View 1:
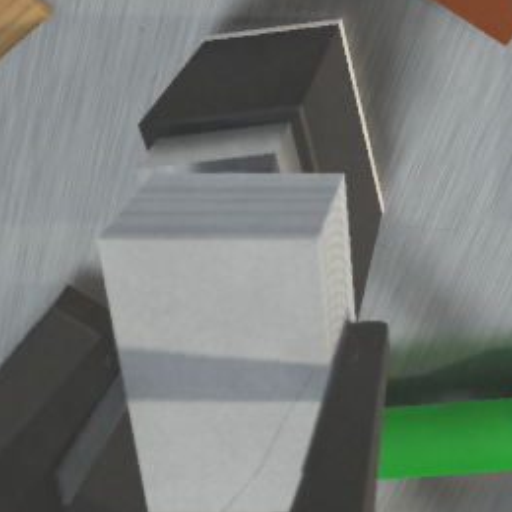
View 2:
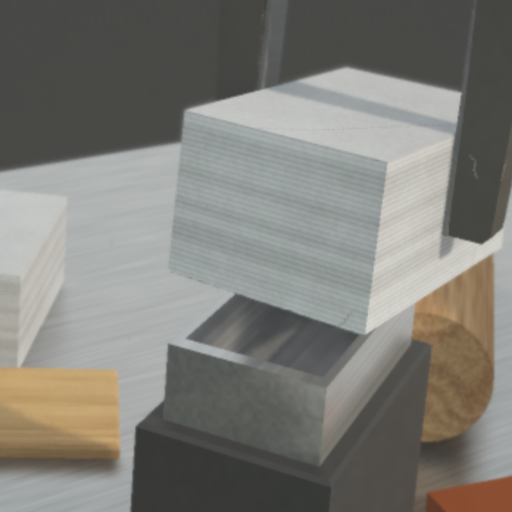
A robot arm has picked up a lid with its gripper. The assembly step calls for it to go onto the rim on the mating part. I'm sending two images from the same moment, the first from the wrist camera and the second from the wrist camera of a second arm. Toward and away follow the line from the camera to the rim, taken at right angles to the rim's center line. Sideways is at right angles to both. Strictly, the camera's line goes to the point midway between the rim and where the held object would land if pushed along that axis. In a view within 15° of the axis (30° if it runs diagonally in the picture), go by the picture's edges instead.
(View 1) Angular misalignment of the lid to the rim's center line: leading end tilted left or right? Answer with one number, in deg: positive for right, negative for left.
2
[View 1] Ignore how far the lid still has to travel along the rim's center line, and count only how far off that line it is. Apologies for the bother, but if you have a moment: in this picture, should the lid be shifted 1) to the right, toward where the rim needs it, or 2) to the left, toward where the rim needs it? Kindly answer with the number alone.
2
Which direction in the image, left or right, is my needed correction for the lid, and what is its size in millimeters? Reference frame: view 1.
Left, 6 mm
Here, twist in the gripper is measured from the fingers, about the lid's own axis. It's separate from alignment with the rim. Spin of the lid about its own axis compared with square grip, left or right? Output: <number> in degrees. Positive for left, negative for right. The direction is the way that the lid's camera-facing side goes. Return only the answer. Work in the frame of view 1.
-1
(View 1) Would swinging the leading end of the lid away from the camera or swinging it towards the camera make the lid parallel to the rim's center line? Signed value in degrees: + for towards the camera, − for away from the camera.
4
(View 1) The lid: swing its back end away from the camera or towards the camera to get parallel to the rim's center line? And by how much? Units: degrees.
Away, 4 deg
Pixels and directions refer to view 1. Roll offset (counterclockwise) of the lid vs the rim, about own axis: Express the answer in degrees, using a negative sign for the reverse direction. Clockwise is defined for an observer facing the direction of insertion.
-8
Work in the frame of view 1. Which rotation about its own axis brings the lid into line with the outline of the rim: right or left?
Left
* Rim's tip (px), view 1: [237, 265]
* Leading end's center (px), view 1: [264, 303]
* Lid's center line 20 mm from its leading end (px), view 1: [231, 378]
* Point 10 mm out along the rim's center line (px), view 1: [222, 300]
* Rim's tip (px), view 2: [301, 308]
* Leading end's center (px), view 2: [344, 259]
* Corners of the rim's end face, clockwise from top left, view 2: [167, 343], [280, 244], [418, 277], [326, 388]
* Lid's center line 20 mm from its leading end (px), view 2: [362, 120]
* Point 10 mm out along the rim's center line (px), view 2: [307, 243]
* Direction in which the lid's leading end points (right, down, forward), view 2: [-0.11, 0.98, 0.17]
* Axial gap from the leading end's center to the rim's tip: 10 mm
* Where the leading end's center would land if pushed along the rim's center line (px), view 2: [338, 323]
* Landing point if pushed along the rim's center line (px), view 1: [277, 269]
